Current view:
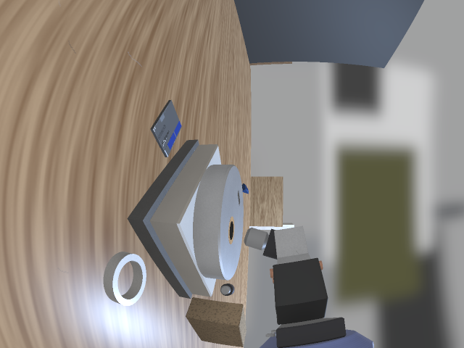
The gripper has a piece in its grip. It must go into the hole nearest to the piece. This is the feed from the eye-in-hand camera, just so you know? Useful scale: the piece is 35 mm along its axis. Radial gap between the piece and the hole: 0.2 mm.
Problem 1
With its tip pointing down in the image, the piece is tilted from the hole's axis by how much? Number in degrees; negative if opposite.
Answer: -15.2
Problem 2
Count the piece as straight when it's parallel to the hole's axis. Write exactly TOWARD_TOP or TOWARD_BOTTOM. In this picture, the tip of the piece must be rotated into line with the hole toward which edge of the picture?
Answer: TOWARD_BOTTOM
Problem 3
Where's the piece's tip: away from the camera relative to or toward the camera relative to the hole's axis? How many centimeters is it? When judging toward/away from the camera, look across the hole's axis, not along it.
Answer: Hard to tell from this view: probably between 1.20 cm toward and 0.20 cm away. A closer look or another angle would help.
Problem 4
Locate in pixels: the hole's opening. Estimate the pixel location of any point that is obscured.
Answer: [231, 230]
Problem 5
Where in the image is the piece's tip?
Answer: [246, 235]
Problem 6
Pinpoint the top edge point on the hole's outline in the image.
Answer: [232, 220]
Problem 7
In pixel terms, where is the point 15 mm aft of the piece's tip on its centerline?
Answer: [268, 242]
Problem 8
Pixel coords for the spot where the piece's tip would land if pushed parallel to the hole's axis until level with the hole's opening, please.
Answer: [230, 234]
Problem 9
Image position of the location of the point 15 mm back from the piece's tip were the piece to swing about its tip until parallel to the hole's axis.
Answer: [269, 236]
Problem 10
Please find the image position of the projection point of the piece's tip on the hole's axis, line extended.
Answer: [246, 231]
